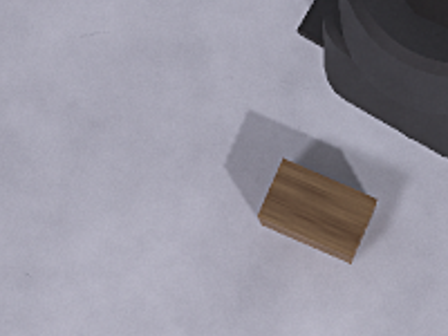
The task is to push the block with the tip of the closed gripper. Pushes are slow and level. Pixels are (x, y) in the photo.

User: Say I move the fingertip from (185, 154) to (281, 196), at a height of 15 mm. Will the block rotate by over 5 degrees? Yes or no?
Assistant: No
